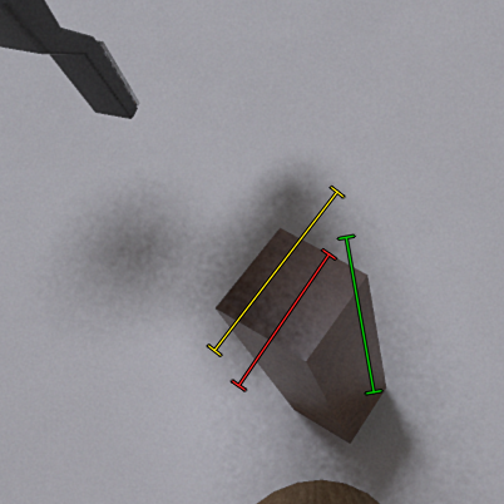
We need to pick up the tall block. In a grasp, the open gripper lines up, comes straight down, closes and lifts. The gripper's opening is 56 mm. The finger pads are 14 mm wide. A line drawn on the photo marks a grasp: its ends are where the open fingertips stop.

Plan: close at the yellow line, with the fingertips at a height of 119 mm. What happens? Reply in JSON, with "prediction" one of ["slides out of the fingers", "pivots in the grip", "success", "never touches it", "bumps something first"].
{"prediction": "never touches it"}
